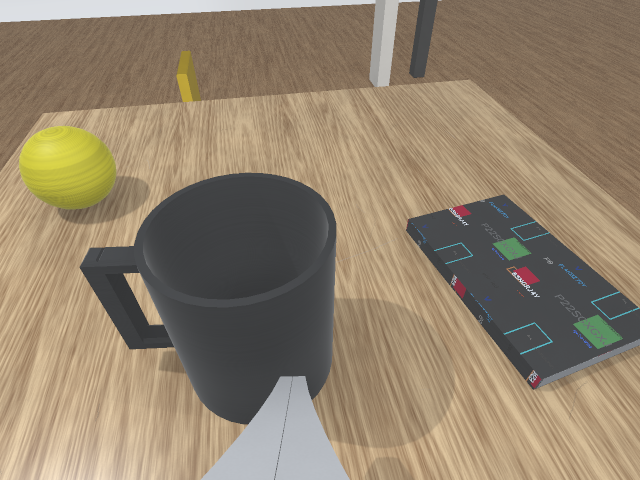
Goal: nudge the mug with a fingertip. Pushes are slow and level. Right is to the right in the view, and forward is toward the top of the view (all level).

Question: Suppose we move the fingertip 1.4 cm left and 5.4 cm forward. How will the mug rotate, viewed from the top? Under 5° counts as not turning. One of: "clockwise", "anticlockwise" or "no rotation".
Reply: anticlockwise
